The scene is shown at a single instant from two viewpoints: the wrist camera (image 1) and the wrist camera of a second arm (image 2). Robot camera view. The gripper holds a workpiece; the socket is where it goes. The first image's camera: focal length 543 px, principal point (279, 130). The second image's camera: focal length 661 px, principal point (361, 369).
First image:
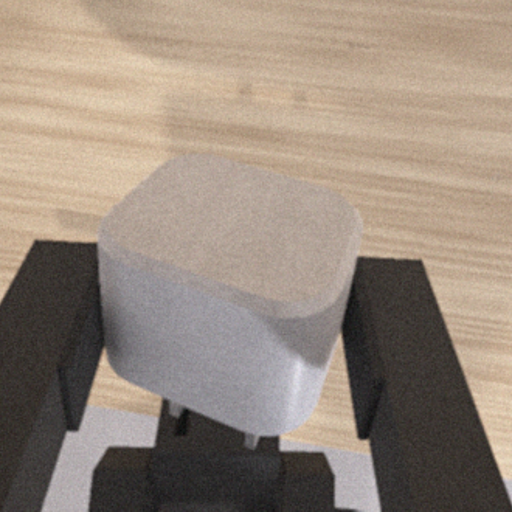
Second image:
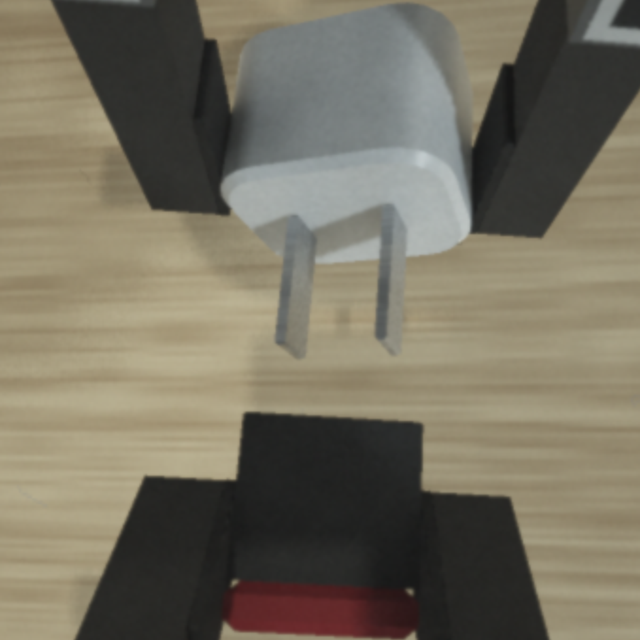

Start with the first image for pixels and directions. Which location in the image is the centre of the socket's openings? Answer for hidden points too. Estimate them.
(219, 416)

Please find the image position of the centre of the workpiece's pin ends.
(219, 415)

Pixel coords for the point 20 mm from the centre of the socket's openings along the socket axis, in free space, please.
(224, 338)

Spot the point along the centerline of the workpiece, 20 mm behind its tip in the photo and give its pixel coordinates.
(227, 327)

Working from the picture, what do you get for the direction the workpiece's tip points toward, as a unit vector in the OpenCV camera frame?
[-0.11, 0.87, 0.48]

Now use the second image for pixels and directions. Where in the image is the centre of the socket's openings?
(333, 427)

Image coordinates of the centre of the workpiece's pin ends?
(337, 350)

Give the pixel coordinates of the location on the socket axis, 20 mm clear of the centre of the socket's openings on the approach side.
(342, 281)

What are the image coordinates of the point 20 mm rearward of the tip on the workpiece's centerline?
(349, 205)

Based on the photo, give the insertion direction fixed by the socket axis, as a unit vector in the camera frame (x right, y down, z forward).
[-0.05, 0.96, -0.29]

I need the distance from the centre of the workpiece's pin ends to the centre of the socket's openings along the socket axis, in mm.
8

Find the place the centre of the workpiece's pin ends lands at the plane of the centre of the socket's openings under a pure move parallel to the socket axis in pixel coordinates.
(333, 418)

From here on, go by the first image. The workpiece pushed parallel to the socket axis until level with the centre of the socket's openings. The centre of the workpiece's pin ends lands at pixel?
(217, 446)

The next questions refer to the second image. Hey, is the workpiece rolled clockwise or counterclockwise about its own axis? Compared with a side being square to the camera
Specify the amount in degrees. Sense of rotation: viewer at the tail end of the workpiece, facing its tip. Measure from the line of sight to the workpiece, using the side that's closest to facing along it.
22 degrees clockwise

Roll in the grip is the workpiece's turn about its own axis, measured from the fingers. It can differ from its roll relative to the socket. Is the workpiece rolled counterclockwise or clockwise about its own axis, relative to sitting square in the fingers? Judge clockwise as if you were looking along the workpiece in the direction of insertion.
Clockwise

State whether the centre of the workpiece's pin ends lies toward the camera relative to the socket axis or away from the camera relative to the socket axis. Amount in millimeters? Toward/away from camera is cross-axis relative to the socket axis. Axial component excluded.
5 mm toward

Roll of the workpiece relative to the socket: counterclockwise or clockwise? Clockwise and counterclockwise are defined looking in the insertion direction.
Clockwise

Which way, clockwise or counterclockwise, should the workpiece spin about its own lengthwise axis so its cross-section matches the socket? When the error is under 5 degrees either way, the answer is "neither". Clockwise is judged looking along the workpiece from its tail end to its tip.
Counterclockwise

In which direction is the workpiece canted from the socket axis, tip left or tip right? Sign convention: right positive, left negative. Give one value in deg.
-1
